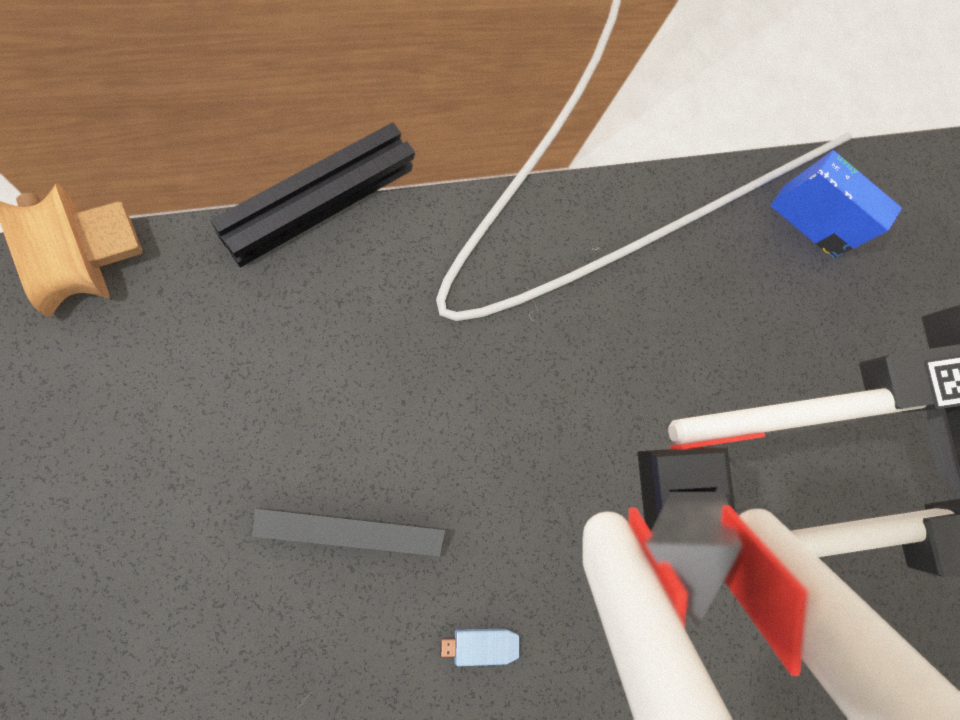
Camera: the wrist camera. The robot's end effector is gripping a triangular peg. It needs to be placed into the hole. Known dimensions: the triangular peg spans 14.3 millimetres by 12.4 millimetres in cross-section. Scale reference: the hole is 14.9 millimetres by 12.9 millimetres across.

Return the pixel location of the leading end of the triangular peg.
(698, 506)

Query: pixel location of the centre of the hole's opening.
(694, 502)

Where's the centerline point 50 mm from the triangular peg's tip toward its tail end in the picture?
(696, 535)

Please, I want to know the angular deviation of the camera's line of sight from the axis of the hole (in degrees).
12 degrees

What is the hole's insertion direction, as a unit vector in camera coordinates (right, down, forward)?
[0.13, 0.13, 0.98]

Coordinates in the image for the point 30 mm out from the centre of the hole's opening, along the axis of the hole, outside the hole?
(717, 512)

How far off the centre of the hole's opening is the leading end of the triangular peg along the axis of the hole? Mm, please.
Can't tell exactly when looking along the axis: probably 8 to 31 mm. A look from the side would settle it.

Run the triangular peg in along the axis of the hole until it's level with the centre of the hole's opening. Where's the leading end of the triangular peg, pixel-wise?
(686, 501)

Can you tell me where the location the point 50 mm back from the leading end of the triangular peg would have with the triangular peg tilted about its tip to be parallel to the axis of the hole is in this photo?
(747, 529)

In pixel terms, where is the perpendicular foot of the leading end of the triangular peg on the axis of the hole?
(707, 507)

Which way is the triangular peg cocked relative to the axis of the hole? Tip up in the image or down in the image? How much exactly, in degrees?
up, 2 degrees

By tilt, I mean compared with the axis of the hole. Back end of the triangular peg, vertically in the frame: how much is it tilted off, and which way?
2°, down

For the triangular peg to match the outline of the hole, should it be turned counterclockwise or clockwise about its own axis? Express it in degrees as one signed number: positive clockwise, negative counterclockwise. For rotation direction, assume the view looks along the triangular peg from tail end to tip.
-3

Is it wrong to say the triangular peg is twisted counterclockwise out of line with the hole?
Yes

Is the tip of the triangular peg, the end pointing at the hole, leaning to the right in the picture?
Yes

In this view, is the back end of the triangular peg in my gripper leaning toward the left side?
Yes

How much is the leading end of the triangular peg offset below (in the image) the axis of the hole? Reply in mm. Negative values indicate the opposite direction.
-0.2

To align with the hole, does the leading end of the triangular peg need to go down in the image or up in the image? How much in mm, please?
down, 0.2 mm
